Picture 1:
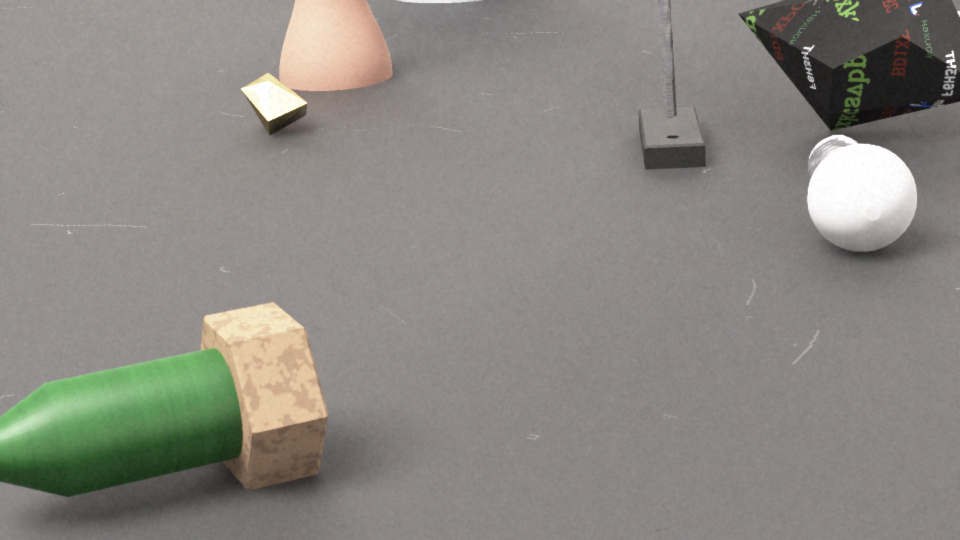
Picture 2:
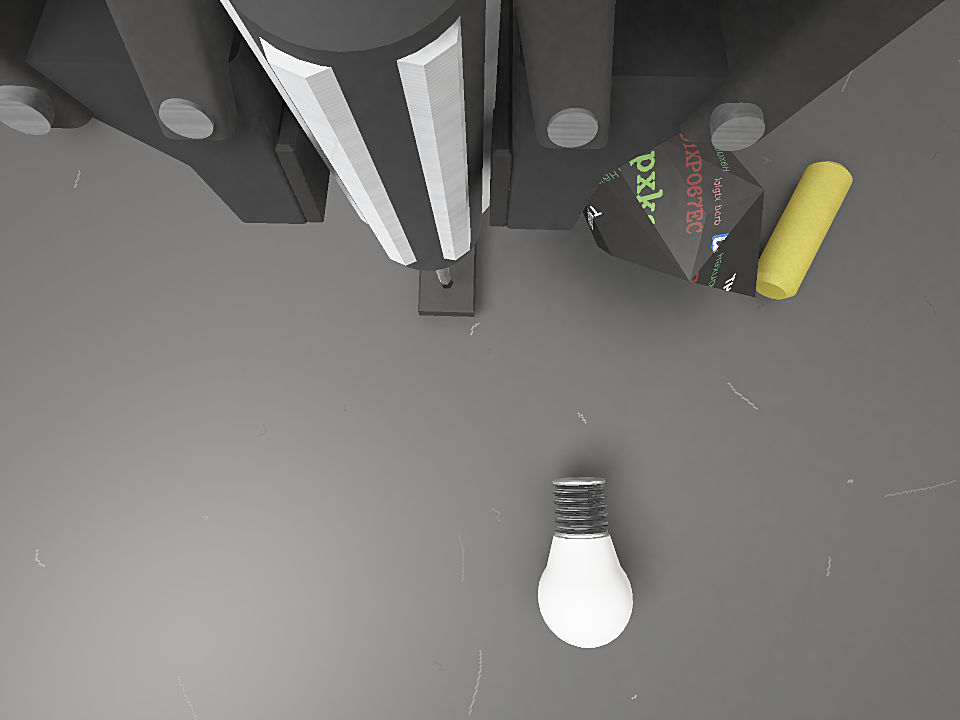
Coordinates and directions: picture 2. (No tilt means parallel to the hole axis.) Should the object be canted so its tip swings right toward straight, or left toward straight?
Left

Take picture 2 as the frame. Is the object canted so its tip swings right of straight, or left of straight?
Right

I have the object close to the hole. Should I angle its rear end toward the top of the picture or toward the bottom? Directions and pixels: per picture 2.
Top
